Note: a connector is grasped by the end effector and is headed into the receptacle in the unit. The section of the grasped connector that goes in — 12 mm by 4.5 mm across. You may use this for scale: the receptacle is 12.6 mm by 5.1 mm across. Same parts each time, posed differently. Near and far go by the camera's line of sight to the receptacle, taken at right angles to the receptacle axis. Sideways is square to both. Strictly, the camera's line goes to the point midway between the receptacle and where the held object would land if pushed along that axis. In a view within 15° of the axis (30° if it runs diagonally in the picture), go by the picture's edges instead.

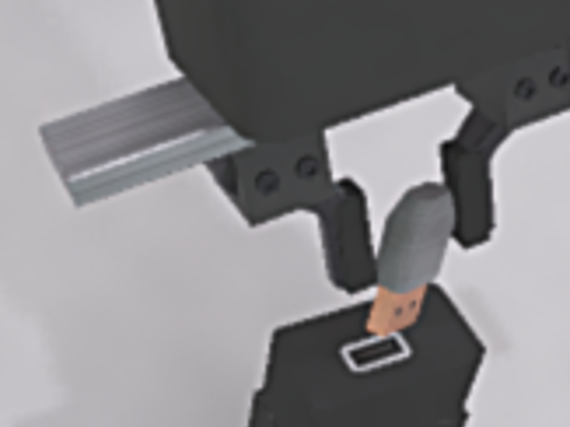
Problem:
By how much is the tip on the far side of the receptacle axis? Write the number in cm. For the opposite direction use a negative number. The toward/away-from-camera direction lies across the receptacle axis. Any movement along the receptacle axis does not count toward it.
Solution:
-0.17

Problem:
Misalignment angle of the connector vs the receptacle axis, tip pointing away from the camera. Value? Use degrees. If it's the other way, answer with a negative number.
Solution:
-17

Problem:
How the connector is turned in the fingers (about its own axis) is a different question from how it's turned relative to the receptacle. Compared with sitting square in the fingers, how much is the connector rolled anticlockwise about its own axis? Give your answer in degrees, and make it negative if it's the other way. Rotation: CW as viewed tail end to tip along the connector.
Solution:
25

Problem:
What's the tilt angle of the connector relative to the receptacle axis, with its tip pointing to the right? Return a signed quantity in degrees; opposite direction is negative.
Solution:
0

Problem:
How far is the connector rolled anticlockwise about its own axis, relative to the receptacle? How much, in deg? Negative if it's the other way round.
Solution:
19

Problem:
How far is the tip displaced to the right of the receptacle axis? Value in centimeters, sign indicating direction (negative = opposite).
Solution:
0.16
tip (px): (391, 325)

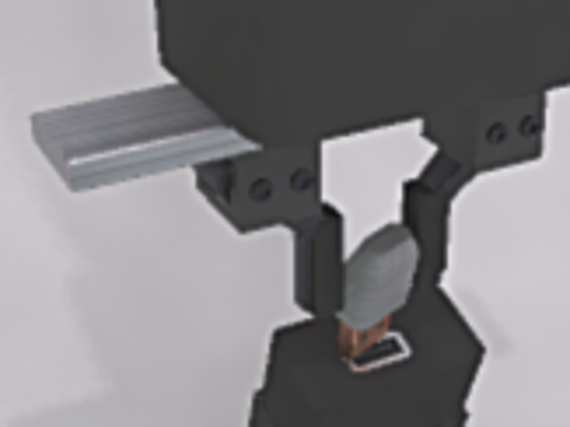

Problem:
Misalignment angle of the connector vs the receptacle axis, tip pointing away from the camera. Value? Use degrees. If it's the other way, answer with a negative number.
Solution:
0

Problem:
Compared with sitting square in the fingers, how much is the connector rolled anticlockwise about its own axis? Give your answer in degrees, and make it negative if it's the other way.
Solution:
18

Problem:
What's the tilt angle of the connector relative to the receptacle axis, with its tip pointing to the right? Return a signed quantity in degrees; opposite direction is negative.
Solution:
0

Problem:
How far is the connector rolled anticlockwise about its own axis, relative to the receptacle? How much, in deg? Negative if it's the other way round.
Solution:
17

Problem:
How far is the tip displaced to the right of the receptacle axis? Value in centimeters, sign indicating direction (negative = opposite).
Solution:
-0.38
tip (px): (360, 341)

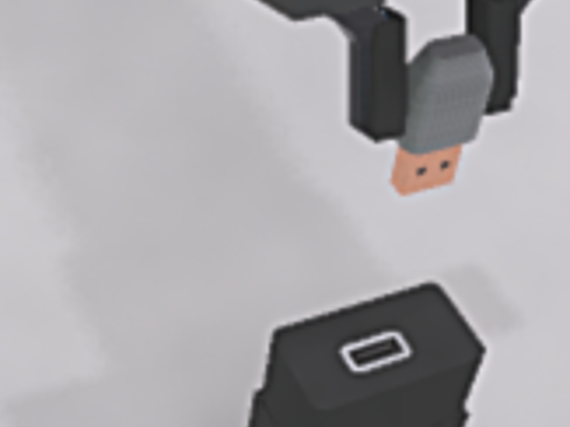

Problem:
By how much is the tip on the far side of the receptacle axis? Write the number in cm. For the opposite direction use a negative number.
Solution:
0.00

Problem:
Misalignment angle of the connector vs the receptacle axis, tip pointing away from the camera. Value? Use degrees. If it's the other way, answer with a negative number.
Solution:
0

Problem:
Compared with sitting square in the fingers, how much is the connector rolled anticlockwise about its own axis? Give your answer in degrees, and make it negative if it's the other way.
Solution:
0

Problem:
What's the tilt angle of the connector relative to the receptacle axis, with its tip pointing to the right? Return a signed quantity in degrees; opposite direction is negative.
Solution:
0

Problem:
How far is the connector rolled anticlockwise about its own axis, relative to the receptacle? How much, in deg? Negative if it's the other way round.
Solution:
0

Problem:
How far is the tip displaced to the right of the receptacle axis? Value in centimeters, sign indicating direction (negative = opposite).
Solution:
0.00
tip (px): (421, 182)

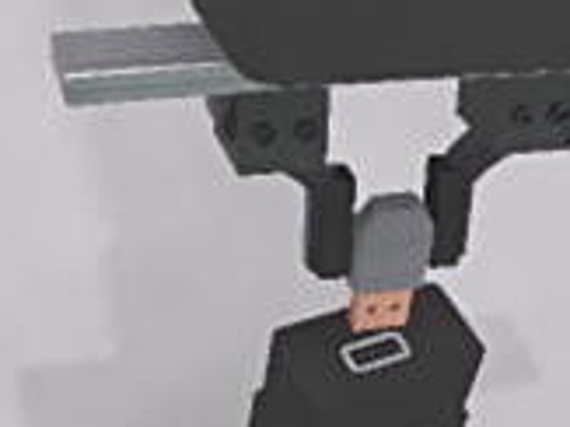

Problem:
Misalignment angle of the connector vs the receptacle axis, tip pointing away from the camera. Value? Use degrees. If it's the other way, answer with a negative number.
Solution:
-5

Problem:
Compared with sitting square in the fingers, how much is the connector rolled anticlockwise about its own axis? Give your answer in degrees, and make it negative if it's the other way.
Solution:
0

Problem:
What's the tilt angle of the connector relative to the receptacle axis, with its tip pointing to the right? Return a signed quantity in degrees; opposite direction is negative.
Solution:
4

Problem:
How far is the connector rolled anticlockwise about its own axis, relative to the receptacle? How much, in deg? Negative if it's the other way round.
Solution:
-12

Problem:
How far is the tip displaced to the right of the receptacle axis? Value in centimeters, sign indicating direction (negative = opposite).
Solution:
-0.16
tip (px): (376, 321)

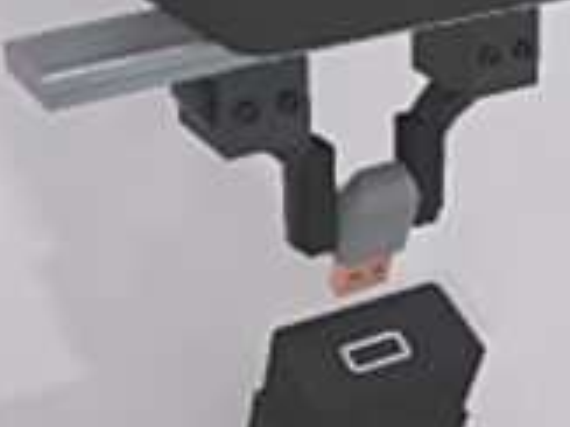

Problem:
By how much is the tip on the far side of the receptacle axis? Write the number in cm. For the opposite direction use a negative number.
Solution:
0.08

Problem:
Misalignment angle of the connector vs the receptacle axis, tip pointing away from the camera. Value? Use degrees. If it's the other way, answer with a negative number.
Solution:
3

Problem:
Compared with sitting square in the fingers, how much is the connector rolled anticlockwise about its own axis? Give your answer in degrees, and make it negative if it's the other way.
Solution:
0

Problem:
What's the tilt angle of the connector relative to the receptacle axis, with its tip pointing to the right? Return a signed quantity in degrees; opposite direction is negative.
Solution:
0

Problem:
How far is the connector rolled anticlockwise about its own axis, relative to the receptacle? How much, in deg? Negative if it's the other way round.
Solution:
0

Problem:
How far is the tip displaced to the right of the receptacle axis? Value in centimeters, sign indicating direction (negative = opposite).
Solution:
-0.77
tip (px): (357, 283)

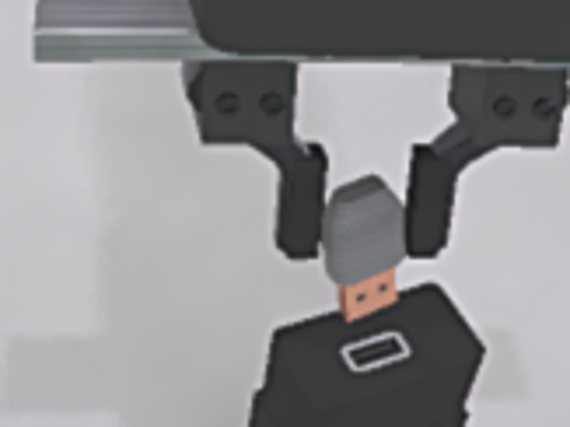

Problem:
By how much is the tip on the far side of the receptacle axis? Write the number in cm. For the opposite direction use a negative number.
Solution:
0.10

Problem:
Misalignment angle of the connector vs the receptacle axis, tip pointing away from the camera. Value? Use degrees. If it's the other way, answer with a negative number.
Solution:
0

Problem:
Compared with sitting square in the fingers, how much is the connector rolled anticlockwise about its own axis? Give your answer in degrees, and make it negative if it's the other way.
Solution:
19

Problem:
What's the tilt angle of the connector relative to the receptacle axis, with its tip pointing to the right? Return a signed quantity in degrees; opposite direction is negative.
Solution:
13

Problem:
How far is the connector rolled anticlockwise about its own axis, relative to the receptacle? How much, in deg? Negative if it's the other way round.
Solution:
0

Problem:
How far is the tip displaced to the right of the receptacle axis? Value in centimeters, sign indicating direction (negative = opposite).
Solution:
-0.43
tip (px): (367, 305)

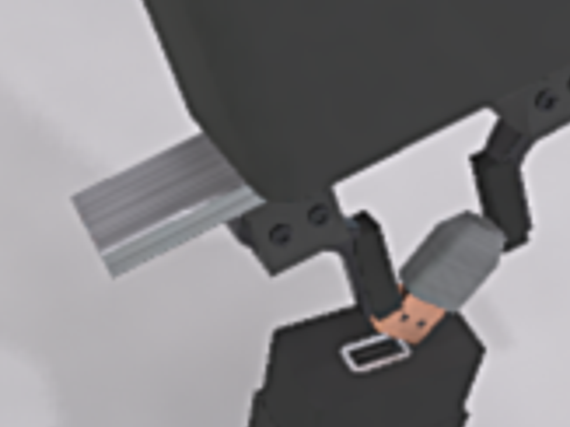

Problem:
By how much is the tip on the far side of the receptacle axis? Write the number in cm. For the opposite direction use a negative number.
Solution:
0.19

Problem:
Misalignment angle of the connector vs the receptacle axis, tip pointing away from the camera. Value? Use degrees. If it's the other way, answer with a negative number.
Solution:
-22

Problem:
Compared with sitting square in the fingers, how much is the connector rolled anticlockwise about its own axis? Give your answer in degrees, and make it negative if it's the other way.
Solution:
-12

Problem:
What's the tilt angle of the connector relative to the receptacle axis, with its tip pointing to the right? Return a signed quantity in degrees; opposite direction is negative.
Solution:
-23

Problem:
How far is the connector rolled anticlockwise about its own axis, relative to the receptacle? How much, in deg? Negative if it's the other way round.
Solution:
-12

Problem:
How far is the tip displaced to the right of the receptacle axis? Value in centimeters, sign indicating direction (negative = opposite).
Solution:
0.25
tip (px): (393, 331)

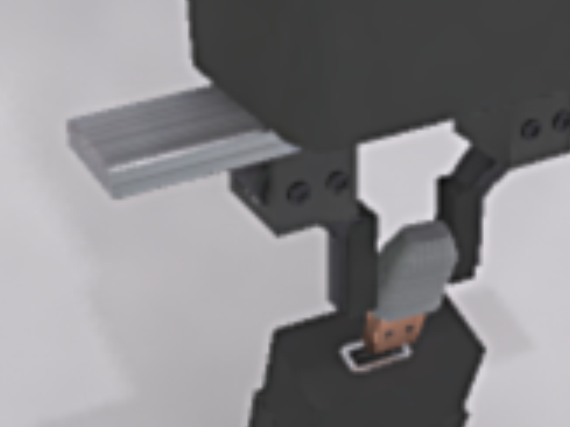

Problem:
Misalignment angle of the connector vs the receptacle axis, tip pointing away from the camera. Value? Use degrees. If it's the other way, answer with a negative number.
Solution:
-5

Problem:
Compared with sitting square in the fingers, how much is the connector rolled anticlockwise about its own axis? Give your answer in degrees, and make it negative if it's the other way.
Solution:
0

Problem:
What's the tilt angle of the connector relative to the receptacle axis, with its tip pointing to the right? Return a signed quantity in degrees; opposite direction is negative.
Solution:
-3

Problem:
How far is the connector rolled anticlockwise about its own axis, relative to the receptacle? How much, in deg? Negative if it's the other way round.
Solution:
0

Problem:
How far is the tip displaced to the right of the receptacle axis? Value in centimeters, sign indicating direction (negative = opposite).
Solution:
0.19
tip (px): (387, 342)
